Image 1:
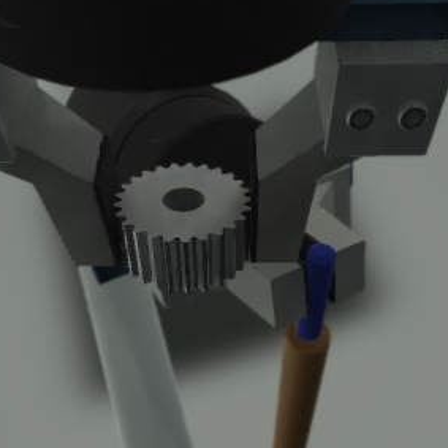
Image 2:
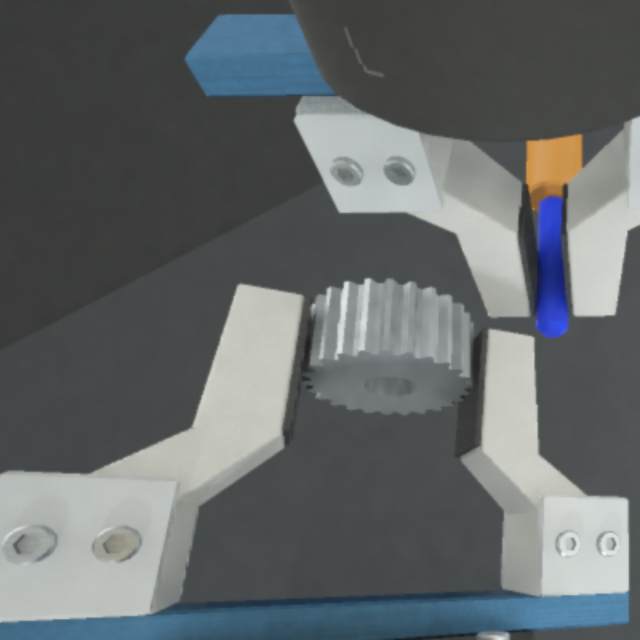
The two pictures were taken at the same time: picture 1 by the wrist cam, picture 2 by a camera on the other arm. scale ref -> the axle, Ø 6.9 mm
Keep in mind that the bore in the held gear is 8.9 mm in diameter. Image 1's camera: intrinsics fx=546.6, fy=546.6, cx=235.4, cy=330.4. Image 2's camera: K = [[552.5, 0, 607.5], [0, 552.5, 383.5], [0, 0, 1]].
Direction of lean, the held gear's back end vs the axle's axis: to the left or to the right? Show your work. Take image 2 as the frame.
Leading end at (395, 321)
10 mm back along its center line: (392, 369)
If it were straight, that would be at (389, 371)
The difference has a component of 3.2 px to the right
At about 5.77 px/mm, that's 3.2 / 5.77 = 0.6 mm
Its back end leans asin(0.6 / 10) = 3° that way, so its leading end points to the left
=> right
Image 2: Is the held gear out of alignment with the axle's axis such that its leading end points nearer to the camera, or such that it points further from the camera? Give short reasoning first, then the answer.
If it were straight, the held gear would be seen about 67° from end-on
It's seen about 60° from end-on
Its back end leans 67 - 60 = 7° nearer to the camera, so its leading end points further from the camera
=> further
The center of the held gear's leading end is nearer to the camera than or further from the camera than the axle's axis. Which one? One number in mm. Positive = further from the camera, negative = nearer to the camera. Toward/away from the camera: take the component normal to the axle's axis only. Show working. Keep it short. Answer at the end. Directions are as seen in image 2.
Image 2: leading end at (395, 321), axle at (552, 333)
Image 1: leading end at (186, 250), axle at (322, 249)
Let g be the gap along the axis, d the offset away from image 2's camera, and s the offset to the right in image 2
s ≈ -30.9 mm
In image 2 it looks -1.6 mm out along the axis: 0.92 g + 0.39 d + 0.06 s = -1.6
In image 1 it looks -4.5 mm out along the axis: 0.71 g - 0.63 d + 0.32 s = -4.5
Solving: g = 2.6 mm, d = -5.6 mm
=> -5.6
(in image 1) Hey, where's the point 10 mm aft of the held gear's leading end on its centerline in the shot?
(184, 213)
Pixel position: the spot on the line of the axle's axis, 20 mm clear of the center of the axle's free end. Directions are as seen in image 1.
(334, 180)
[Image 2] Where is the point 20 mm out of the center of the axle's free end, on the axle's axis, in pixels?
(550, 424)
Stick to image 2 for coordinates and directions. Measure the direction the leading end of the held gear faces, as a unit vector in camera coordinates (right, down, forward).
[-0.10, -0.91, 0.39]
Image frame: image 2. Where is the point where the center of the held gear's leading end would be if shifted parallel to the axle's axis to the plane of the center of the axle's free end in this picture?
(396, 309)
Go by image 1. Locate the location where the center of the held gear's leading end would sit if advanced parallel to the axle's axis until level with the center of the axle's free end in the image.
(187, 258)
